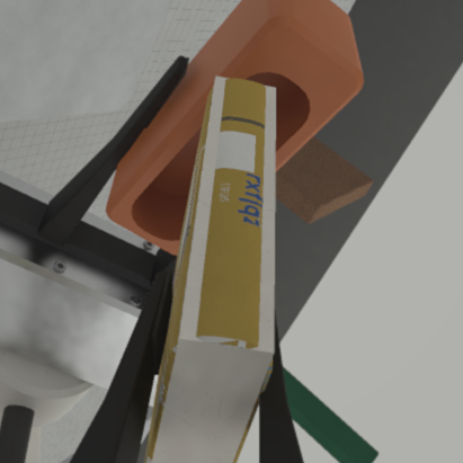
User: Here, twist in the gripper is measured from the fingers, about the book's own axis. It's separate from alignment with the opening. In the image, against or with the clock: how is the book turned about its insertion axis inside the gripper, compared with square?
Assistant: with the clock
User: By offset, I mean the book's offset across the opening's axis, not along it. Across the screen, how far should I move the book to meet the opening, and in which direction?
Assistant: 3 mm to the left
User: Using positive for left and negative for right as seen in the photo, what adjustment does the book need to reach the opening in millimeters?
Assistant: +3 mm
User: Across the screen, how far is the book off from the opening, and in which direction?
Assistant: 3 mm to the right
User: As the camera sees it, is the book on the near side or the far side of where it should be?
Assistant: the near side
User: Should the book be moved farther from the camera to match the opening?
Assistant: Yes
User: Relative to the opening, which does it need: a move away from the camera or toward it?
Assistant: away
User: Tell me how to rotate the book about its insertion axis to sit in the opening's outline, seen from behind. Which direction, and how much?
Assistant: Clockwise, 26.9 degrees
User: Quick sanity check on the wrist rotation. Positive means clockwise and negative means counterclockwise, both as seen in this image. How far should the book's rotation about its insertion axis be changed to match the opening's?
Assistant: 26.9°
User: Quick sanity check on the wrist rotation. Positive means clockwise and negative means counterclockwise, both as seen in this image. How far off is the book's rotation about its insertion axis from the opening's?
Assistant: -26.9°
